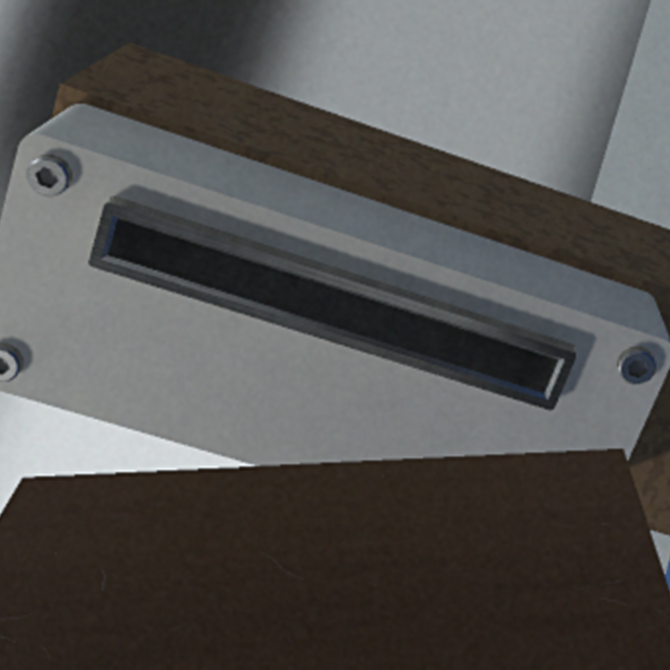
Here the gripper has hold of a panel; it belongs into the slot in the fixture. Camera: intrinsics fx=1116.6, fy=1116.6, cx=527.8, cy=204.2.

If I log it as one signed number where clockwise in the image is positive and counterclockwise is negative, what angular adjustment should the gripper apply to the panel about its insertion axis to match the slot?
20°
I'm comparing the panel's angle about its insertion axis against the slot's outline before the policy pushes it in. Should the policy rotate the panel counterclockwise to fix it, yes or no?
No.
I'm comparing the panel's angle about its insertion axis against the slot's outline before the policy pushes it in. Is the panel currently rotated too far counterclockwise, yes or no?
Yes.
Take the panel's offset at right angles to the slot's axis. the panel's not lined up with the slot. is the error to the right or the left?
to the right
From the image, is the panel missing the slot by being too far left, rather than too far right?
No
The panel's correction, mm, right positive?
-4.5 mm
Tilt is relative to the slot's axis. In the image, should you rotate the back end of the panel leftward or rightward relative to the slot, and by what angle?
Leftward, 3°
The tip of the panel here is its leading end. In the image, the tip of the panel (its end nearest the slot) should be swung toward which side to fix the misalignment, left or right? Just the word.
right
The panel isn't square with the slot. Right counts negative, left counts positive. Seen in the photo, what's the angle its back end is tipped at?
-3°
